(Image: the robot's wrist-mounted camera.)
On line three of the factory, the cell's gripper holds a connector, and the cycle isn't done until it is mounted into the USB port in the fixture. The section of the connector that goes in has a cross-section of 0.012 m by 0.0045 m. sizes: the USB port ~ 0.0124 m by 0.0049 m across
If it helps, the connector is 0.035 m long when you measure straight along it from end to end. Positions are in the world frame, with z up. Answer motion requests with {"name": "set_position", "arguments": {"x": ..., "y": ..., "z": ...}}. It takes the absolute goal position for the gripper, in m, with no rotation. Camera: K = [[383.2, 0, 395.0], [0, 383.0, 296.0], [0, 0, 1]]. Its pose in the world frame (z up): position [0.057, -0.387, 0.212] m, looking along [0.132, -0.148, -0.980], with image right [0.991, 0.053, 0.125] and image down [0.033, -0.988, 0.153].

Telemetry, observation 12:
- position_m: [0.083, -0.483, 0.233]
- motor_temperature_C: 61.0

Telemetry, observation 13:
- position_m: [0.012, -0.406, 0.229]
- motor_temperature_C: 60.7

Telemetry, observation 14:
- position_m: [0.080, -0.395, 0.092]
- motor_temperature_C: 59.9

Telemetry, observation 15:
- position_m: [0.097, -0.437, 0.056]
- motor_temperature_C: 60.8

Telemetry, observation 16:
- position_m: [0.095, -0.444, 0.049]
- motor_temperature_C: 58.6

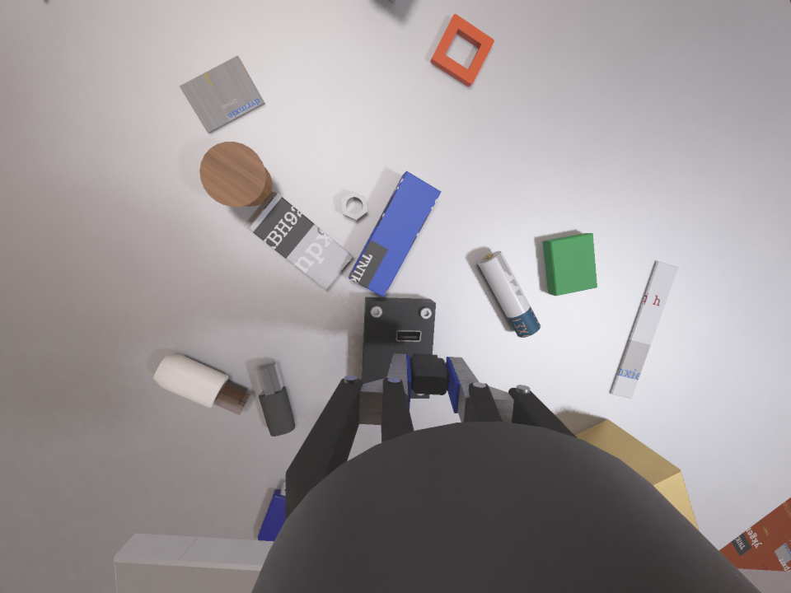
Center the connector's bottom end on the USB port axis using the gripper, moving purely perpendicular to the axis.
{"name": "set_position", "arguments": {"x": 0.090, "y": -0.438, "z": 0.049}}

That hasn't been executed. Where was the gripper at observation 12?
[0.083, -0.483, 0.233]

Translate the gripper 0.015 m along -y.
{"name": "set_position", "arguments": {"x": 0.095, "y": -0.459, "z": 0.049}}
